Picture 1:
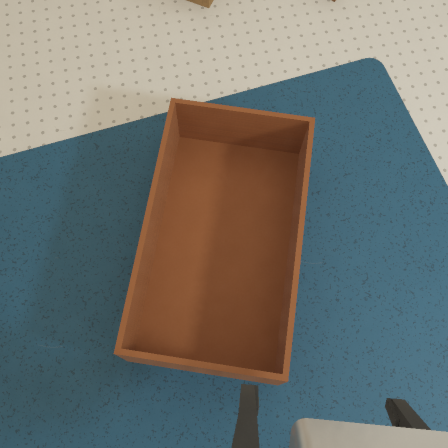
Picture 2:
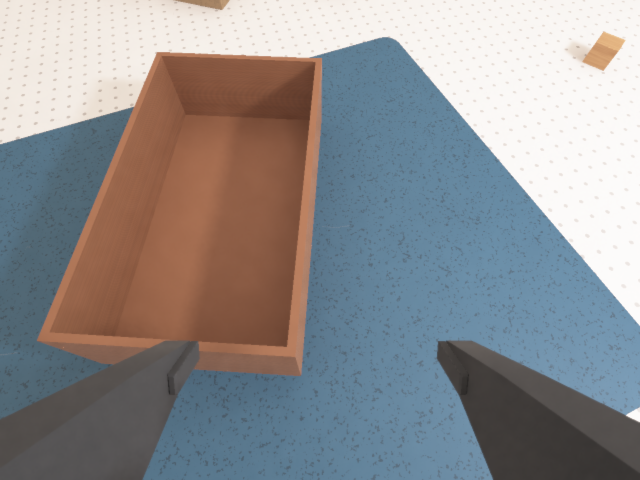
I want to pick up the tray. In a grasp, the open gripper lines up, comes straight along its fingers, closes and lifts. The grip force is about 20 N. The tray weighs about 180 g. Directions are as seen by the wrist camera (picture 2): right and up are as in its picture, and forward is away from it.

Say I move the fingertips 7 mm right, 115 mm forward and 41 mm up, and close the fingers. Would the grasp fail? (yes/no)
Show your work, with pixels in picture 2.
Open fingertips: (274, 223) and (387, 223)
Their height above the table: 31 mm
Way in: clear.
The fingers overlap it by 31 mm from their tips.
Width at the pads: 3 mm
Once gripped, the pads press on it head-on.
Weight: about 180 g
Center of mass: (224, 204)
The pads can hold that.
Answer: no
